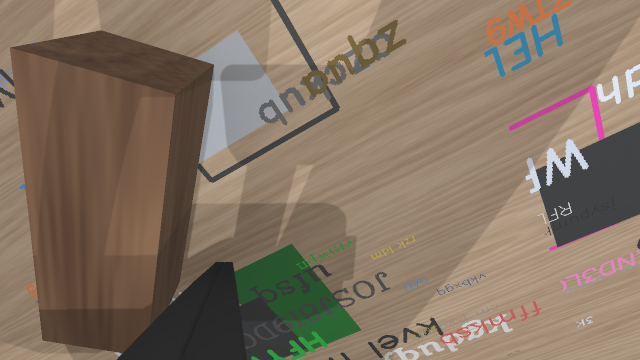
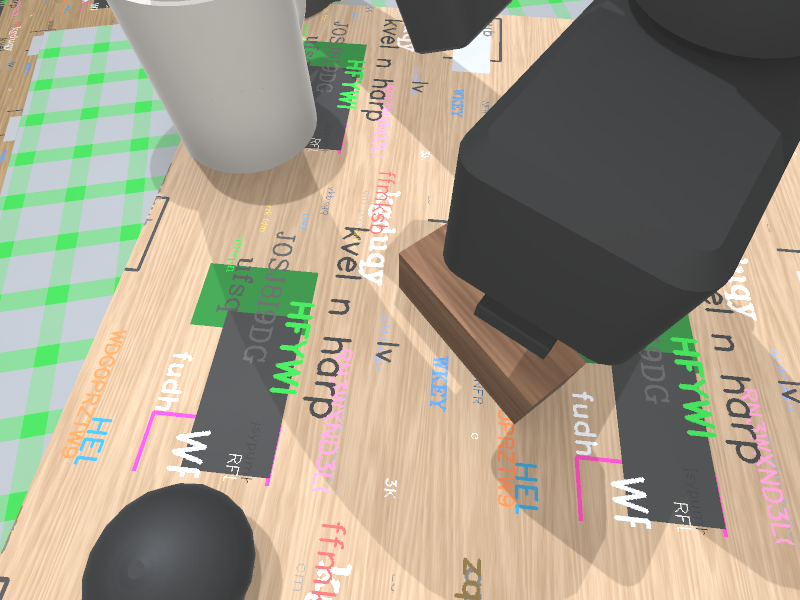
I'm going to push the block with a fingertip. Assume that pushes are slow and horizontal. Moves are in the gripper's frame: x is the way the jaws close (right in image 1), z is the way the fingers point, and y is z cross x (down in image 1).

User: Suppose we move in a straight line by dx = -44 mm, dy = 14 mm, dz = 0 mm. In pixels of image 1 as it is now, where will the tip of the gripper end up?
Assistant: (89, 300)

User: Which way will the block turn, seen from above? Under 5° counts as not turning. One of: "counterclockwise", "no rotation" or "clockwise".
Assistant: clockwise

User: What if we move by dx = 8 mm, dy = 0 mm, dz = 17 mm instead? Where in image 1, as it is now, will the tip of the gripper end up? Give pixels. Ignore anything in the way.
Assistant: (259, 231)

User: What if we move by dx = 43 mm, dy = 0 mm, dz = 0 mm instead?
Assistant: (372, 265)
